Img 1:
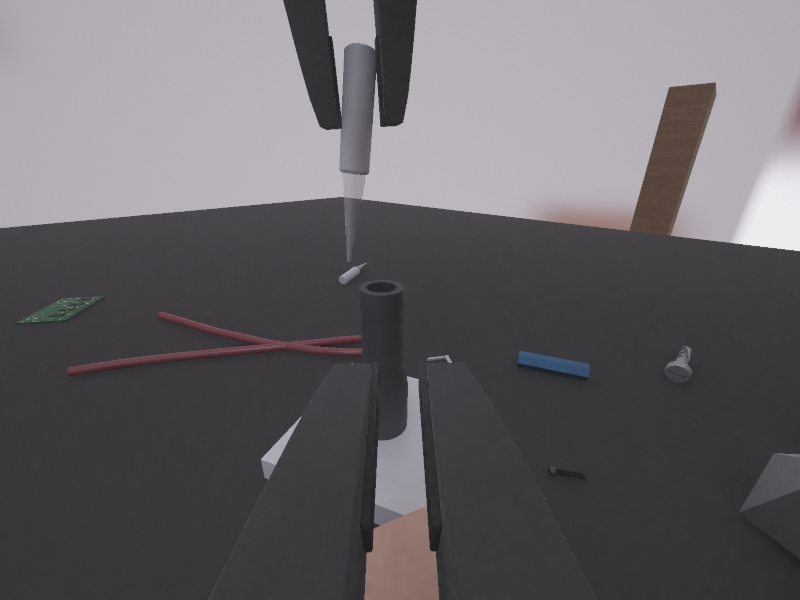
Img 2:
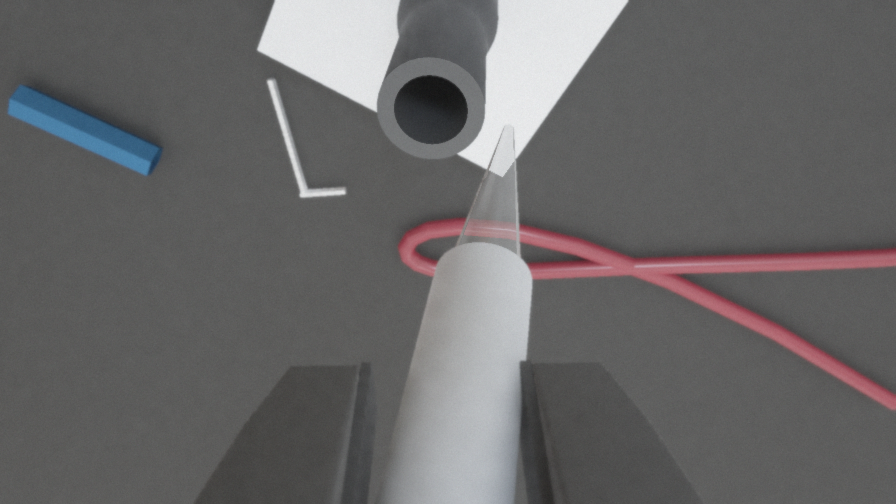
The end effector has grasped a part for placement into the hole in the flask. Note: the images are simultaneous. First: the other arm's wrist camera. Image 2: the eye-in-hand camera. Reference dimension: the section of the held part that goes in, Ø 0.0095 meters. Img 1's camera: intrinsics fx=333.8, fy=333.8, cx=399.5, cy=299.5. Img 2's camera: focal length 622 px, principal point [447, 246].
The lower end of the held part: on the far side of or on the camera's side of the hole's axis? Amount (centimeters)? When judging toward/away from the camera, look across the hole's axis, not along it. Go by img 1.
Camera's side, 0.39 cm
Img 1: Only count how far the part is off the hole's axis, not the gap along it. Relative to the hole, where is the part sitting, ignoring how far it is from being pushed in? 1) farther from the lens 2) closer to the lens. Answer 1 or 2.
2
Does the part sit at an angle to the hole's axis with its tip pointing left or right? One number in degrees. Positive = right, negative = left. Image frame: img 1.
-6
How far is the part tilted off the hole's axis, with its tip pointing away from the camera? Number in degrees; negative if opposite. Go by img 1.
-4
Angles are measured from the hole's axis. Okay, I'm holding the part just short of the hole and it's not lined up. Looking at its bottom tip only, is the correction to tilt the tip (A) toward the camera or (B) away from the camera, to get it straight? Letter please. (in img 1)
B
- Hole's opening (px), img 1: [381, 287]
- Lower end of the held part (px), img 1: [349, 261]
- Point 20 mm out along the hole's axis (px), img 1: [381, 245]
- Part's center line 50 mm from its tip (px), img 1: [356, 138]
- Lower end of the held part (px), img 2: [508, 129]
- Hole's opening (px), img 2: [430, 110]
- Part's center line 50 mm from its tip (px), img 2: [470, 354]
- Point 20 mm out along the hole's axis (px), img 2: [421, 161]
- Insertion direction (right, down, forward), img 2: [0.06, -0.60, 0.80]
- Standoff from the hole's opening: 1.41 cm
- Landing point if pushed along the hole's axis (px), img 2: [507, 95]
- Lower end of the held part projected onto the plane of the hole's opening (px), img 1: [350, 290]
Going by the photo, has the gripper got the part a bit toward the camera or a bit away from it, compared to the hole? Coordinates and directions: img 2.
A bit toward the camera, 4.2 mm.
